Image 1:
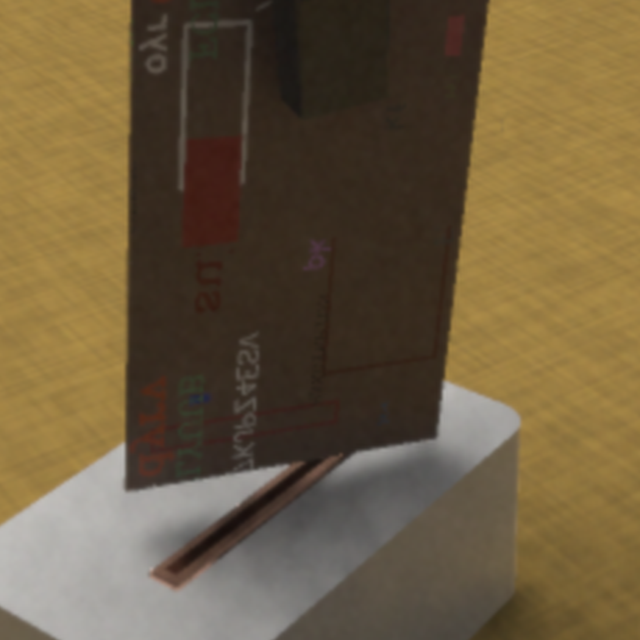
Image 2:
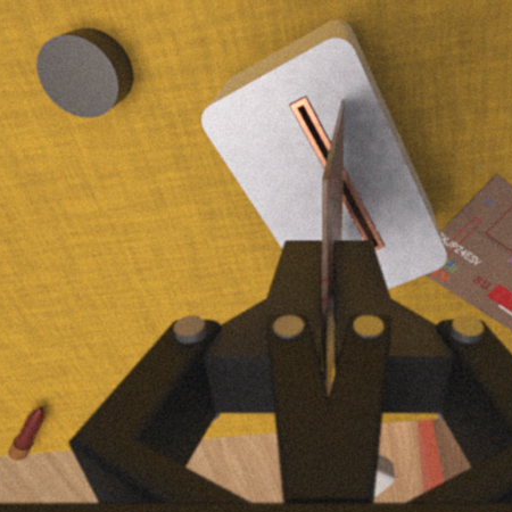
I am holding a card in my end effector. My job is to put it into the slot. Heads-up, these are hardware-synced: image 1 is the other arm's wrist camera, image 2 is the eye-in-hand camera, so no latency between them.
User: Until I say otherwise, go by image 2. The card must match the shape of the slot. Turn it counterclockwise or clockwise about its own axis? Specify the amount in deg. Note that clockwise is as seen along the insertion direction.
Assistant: counterclockwise, 27°
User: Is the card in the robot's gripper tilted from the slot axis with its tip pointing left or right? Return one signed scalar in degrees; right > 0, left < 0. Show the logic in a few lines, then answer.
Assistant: Tip at [341, 187]
50 mm back along its center line: [334, 249]
If it were straight, that would be at [341, 274]
The difference has a component of 6.7 px left
At about 4.22 px/mm, that's 6.7 / 4.22 = 1.6 mm
Its rear end leans asin(1.6 / 50) = 2° that way, so its tip points right
Answer: 2
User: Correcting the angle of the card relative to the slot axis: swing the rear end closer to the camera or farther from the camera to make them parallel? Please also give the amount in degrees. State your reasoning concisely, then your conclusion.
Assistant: Tip at [341, 187]
50 mm back along its center line: [334, 249]
If it were straight, that would be at [341, 274]
The difference has a component of 23.7 px closer to the camera
At about 3.55 px/mm, that's 23.7 / 3.55 = 6.7 mm
Its rear end leans asin(6.7 / 50) = 8° that way, so its tip points farther from the camera
Answer: farther, 8°
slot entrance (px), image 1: [288, 481]
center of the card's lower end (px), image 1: [287, 463]
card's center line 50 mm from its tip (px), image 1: [307, 171]
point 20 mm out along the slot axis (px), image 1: [281, 378]
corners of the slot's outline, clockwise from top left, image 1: [164, 569], [385, 400], [396, 405], [176, 575]
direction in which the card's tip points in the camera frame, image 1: [-0.08, 0.87, 0.48]
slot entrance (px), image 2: [341, 182]
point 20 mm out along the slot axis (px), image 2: [340, 210]
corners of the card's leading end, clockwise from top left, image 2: [341, 104], [344, 104], [341, 259], [338, 259]
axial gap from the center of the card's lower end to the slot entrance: 3.7 mm
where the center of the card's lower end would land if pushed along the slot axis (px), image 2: [341, 182]
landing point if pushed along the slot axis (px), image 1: [288, 482]
